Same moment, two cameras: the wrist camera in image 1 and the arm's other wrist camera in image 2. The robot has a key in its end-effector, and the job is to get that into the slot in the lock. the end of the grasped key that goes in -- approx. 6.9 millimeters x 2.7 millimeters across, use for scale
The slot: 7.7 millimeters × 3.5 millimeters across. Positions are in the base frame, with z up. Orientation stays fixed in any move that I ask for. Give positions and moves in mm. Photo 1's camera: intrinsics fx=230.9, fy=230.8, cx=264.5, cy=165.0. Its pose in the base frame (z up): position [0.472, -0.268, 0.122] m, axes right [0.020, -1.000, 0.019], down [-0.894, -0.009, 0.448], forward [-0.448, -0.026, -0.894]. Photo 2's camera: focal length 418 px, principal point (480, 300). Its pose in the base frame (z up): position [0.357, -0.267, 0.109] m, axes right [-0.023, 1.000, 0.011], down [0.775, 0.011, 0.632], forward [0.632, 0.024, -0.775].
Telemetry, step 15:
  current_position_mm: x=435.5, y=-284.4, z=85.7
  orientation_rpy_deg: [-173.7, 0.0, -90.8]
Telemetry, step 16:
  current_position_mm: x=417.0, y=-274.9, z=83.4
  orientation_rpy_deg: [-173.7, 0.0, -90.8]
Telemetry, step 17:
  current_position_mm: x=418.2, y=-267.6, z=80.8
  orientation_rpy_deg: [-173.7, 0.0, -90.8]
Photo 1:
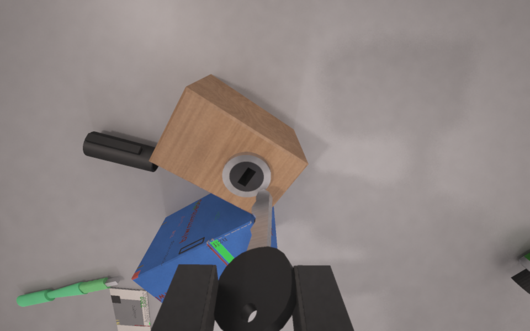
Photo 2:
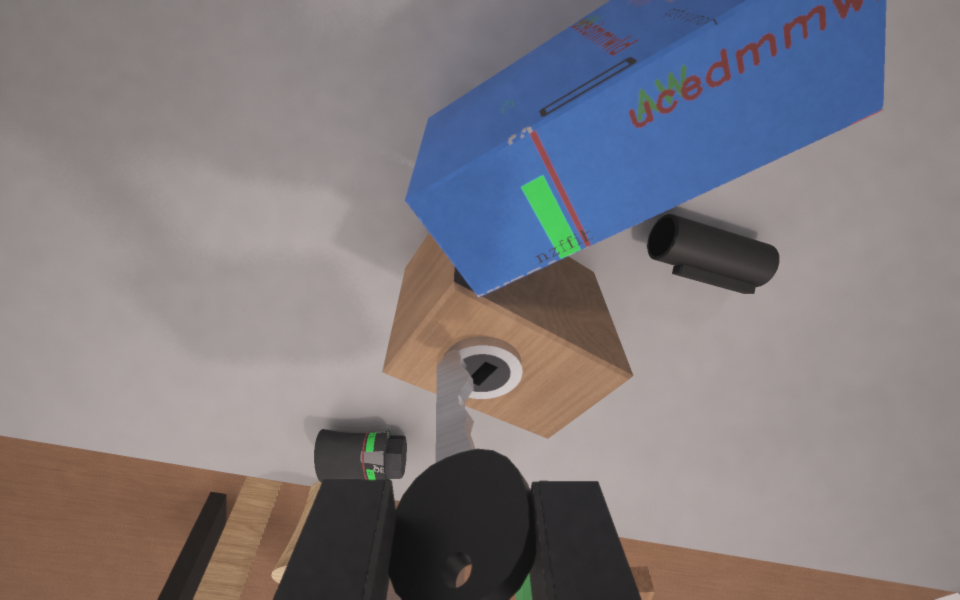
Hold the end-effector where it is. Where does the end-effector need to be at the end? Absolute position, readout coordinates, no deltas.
x=418.2, y=-267.6, z=80.8
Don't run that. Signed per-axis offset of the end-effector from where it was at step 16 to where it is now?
x=1.2, y=7.3, z=-2.6
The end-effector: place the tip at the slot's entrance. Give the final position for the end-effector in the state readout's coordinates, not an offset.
x=424.7, y=-261.4, z=80.4
